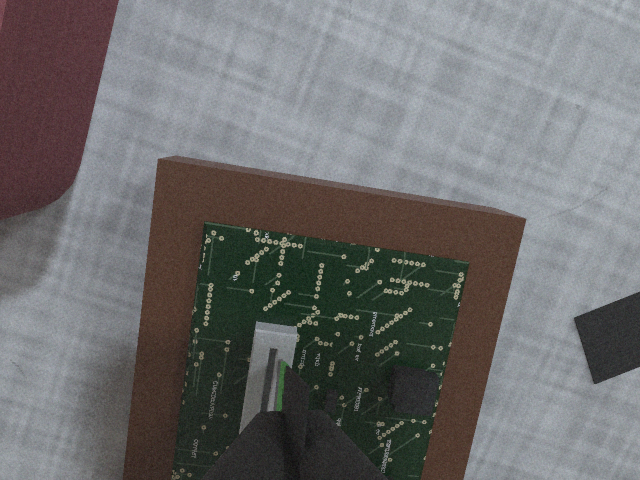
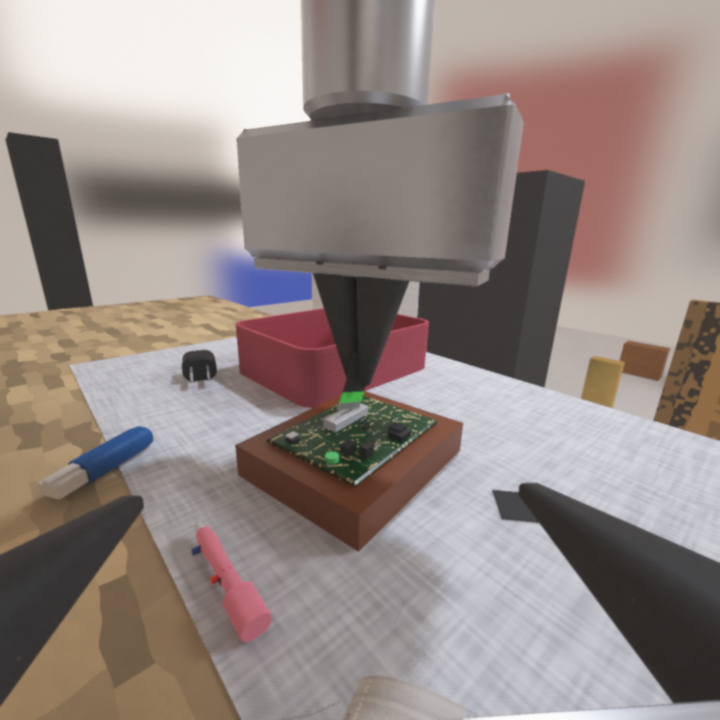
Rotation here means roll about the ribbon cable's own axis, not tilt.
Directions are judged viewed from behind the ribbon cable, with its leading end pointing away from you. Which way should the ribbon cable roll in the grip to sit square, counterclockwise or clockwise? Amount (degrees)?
Counterclockwise, 6 deg

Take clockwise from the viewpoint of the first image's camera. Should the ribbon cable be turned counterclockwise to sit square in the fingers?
Yes
